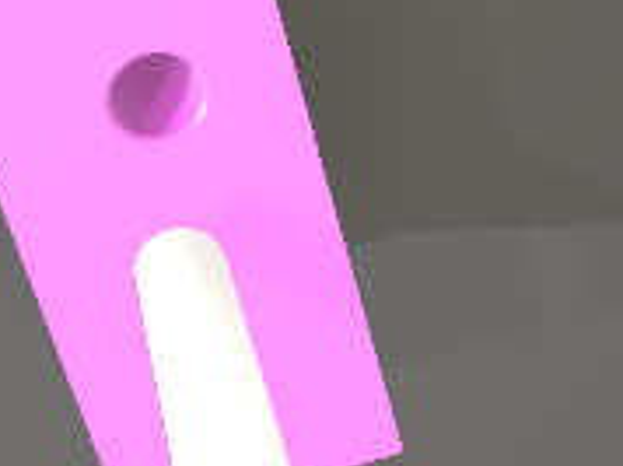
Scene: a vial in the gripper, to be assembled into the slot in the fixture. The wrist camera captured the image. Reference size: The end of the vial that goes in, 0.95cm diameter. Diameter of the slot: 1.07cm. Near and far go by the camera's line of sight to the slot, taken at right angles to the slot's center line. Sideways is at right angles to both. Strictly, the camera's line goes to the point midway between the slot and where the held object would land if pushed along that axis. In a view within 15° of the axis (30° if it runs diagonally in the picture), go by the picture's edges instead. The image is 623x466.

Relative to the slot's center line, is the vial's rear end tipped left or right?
left
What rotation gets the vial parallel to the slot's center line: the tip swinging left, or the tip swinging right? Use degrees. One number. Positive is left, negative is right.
+3.3
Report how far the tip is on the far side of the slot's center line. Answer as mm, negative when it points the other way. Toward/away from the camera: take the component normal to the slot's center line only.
+11
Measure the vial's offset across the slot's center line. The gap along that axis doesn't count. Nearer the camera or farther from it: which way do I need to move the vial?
Nearer the camera.
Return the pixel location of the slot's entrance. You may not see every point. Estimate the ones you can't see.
[157, 98]
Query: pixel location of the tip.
[179, 263]
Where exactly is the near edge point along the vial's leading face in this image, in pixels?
[166, 230]
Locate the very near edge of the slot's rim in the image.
[141, 58]
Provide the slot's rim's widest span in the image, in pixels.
96 px
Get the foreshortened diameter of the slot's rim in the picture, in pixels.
84 px
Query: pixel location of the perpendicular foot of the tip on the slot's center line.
[186, 164]
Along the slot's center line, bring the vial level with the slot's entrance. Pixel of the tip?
[152, 190]
